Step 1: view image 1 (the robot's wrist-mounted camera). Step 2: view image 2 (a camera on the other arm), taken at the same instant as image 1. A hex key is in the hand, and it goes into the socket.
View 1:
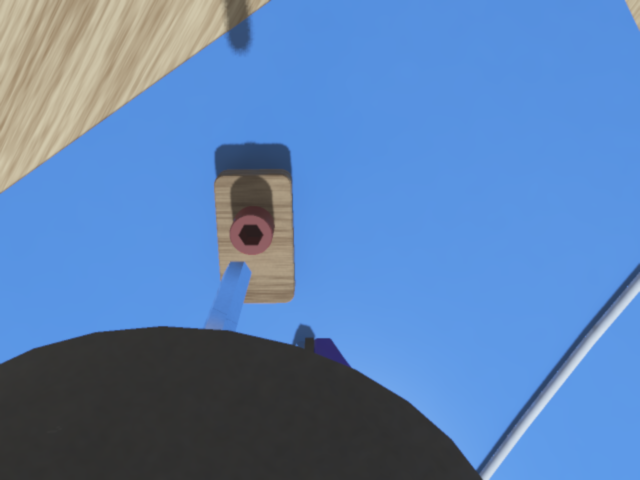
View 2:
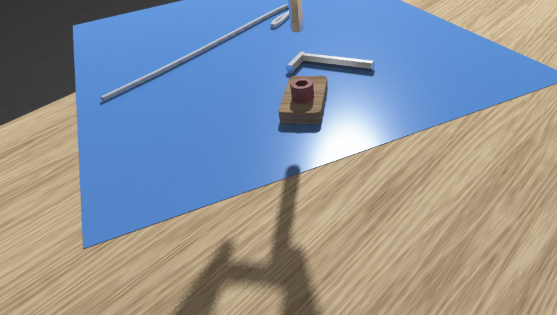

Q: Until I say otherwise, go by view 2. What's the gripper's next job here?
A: It's lined up and straight, so guide it straight in.
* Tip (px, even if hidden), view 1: (238, 271)
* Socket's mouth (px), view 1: (250, 235)
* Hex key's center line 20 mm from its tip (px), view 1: (227, 303)
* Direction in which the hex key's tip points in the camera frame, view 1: [0.00, -0.32, 0.95]
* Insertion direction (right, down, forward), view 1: [0.00, -0.32, 0.95]
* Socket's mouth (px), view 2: (301, 83)
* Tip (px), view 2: (297, 30)
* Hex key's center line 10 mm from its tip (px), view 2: (295, 12)
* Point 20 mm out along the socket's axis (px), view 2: (299, 51)
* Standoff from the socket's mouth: 32.5 mm
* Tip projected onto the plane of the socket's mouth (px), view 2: (301, 83)
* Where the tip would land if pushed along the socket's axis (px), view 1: (250, 234)
